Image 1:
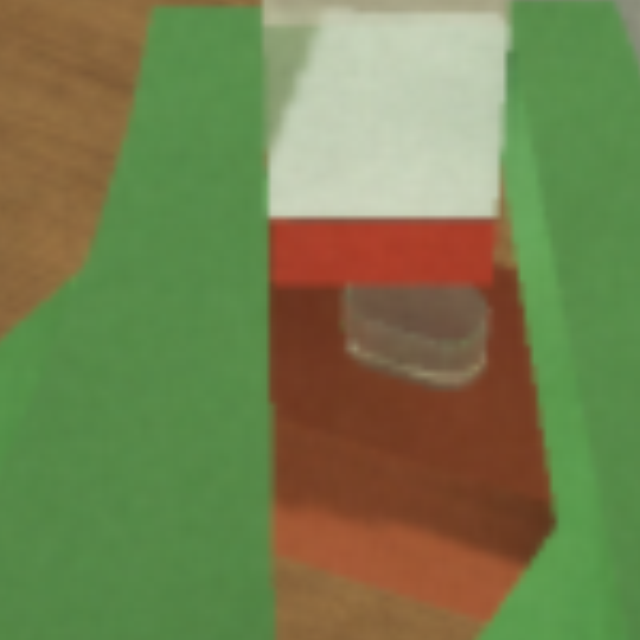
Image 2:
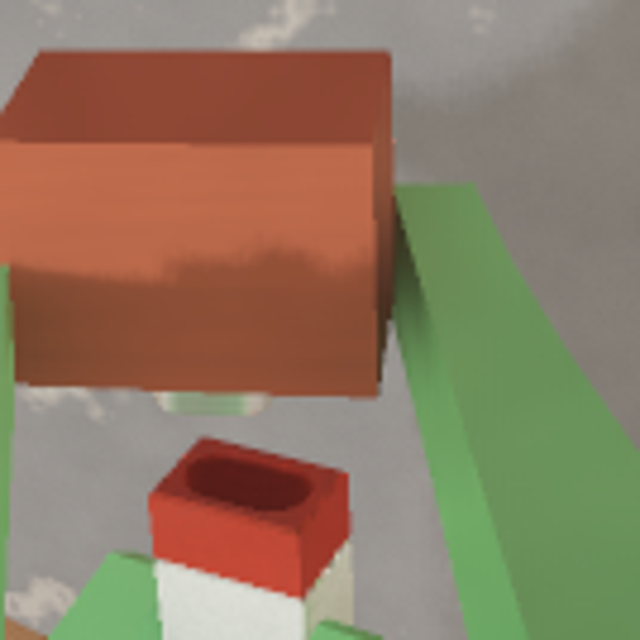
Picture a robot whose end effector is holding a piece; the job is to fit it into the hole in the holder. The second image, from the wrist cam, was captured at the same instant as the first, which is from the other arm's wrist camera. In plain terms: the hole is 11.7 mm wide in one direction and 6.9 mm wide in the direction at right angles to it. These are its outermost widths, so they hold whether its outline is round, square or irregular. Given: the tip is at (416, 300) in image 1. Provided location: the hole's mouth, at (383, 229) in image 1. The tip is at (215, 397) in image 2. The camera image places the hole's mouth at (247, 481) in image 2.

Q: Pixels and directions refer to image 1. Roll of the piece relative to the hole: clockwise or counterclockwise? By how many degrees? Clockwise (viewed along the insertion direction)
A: 19° counterclockwise

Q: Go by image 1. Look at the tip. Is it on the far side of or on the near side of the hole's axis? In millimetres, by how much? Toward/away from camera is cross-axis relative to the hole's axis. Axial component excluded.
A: 0 mm

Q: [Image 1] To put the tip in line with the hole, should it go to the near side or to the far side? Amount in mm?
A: 0 mm

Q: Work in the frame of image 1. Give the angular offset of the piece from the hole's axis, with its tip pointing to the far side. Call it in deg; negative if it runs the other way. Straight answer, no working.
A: -2

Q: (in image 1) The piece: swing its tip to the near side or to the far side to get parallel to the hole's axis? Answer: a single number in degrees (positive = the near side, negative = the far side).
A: -2

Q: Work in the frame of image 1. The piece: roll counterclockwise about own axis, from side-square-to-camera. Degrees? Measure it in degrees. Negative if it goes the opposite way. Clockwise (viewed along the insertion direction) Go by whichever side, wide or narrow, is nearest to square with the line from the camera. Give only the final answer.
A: 18

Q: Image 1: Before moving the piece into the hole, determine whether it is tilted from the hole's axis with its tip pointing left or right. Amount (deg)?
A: 0°

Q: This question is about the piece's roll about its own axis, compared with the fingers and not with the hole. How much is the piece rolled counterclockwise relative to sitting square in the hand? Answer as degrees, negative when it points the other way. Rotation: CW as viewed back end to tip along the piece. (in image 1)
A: -13
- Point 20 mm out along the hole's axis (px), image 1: (381, 389)
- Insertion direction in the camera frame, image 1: [-0.02, -0.71, -0.70]
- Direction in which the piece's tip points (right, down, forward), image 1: [-0.03, -0.70, -0.72]
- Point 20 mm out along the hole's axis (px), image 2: (232, 282)
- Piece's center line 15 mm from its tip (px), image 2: (204, 241)
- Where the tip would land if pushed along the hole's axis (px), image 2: (222, 475)
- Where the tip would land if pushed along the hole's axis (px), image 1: (418, 231)

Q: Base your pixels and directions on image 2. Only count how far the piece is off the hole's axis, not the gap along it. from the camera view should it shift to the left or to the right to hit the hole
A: to the right

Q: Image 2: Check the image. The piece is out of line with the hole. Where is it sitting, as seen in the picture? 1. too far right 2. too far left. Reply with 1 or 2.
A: 2

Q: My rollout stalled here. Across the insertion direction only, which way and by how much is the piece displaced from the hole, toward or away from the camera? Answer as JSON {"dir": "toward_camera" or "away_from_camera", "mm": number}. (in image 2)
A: {"dir": "away_from_camera", "mm": 1}

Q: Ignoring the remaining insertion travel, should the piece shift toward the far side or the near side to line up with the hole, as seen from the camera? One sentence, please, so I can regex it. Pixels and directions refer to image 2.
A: It should shift toward the near side.
